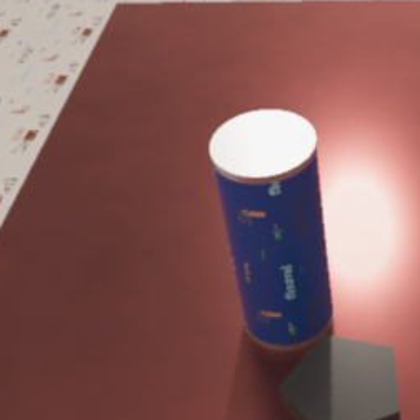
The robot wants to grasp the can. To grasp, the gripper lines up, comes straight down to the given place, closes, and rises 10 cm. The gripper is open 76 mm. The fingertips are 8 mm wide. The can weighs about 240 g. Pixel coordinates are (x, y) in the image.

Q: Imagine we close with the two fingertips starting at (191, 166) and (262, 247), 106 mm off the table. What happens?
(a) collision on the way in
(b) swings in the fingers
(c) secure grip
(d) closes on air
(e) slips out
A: e
